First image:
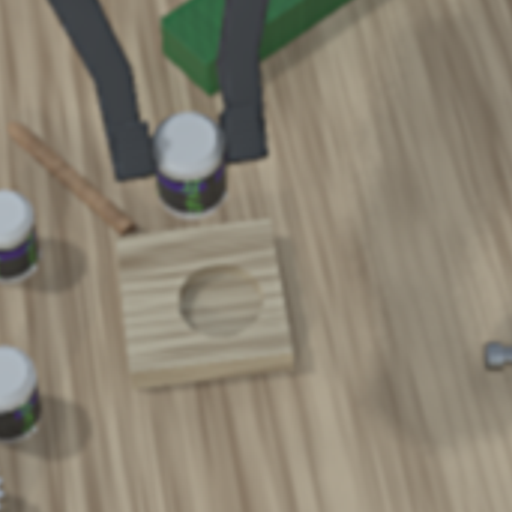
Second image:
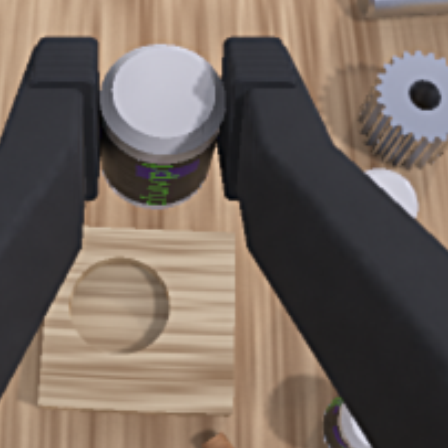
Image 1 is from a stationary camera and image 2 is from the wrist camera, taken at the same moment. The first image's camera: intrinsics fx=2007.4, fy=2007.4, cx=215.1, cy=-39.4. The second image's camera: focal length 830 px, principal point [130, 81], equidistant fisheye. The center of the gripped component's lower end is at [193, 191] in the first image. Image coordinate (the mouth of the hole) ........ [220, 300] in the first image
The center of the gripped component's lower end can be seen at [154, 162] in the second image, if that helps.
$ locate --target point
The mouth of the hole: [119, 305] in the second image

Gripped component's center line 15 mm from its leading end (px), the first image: [189, 162]
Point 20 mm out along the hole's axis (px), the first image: [218, 265]
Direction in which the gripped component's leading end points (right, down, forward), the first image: [0.06, 0.63, 0.78]
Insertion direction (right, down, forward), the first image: [0.03, 0.66, 0.75]
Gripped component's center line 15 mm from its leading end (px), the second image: [159, 126]
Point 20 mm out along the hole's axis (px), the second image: [118, 288]
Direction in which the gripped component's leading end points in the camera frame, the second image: [-0.03, 0.50, 0.86]
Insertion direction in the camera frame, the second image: [0.00, 0.46, 0.89]
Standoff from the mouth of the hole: 77.1 mm
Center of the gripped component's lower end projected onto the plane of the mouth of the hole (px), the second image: [146, 267]
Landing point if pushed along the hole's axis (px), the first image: [203, 332]
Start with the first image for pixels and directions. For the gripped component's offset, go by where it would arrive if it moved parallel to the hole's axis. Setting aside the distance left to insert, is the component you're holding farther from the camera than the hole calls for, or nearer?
Nearer
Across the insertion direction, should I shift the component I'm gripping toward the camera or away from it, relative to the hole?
I should shift it away from the camera.
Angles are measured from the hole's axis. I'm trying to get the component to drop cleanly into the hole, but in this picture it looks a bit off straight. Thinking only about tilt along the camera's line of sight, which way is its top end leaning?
Toward the camera
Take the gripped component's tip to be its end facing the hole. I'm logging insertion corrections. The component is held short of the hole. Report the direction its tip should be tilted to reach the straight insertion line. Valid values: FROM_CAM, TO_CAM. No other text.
TO_CAM
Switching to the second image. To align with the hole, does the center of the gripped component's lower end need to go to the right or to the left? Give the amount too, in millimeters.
7.4 mm left
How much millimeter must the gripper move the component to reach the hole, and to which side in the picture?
7.4 mm to the left
